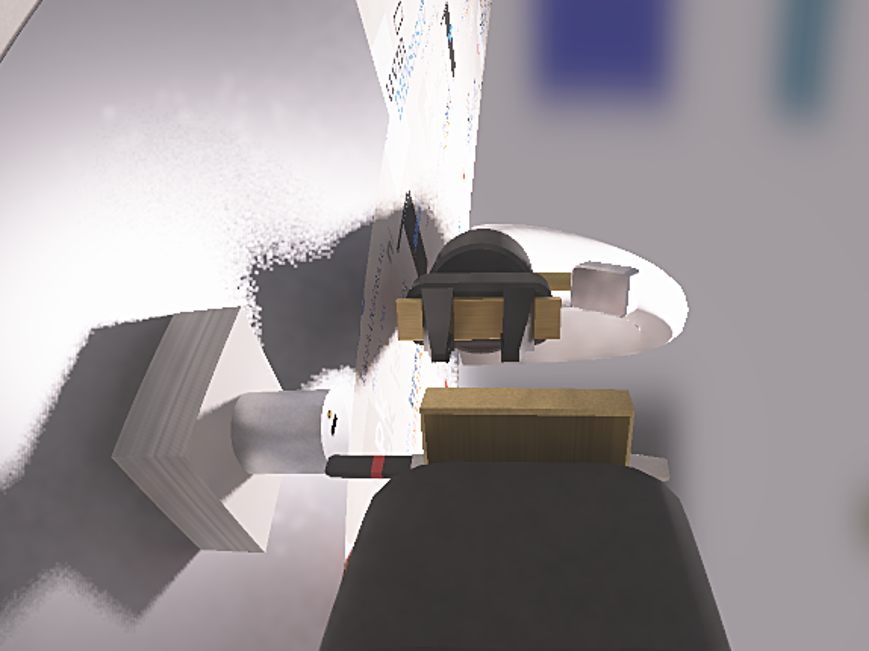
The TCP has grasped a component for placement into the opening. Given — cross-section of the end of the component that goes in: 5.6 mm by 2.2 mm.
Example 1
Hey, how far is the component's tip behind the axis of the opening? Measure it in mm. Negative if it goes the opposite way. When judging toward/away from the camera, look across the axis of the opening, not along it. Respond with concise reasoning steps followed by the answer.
Tip at (327, 465), opening at (334, 424)
Gap along the axis ≈ 0.5 mm
Pushed straight in, it lands at (325, 466)
Its miss has a component of 9.3 px toward the viewer
Scale that way ≈ 1.43 px/mm
Offset = 9.3 / 1.43 = 6.5 mm
Answer: -6.5
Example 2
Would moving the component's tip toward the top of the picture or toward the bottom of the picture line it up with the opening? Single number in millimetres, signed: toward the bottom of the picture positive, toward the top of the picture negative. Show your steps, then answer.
Tip at (327, 465), opening at (334, 424)
Gap along the axis ≈ 0.5 mm
Pushed straight in, it lands at (325, 466)
Its miss has a component of 41.0 px toward the bottom of the picture
Scale that way ≈ 4.33 px/mm
Offset = 41.0 / 4.33 = 9.5 mm
Answer: -9.5
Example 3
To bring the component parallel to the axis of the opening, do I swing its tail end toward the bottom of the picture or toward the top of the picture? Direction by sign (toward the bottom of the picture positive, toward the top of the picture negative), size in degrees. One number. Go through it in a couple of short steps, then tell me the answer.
Tip at (327, 465)
50 mm back along its center line: (548, 468)
If it were straight, that would be at (548, 463)
The difference has a component of 5.3 px toward the bottom of the picture
At about 4.59 px/mm, that's 5.3 / 4.59 = 1.2 mm
Its tail end leans asin(1.2 / 50) = 1° that way, so its tip points toward the top of the picture
Answer: -1
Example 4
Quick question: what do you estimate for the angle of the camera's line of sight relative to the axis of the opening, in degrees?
71
